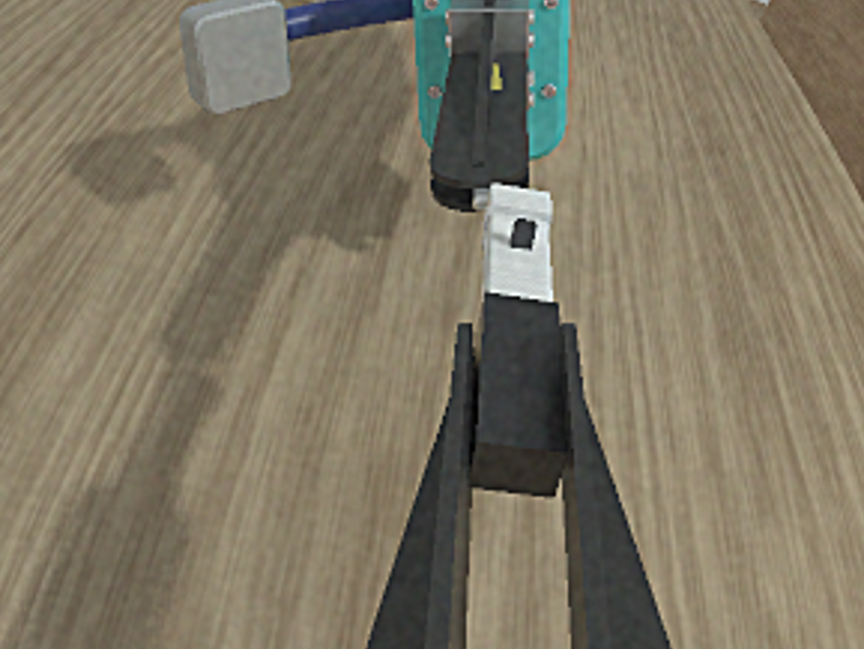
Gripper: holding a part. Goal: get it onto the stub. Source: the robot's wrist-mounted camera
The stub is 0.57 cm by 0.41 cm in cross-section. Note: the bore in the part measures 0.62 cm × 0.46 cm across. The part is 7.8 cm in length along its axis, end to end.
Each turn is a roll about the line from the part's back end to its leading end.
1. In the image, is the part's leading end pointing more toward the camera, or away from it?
away
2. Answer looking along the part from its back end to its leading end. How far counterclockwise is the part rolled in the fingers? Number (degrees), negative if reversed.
-11
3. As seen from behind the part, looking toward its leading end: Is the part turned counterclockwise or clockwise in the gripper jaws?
clockwise
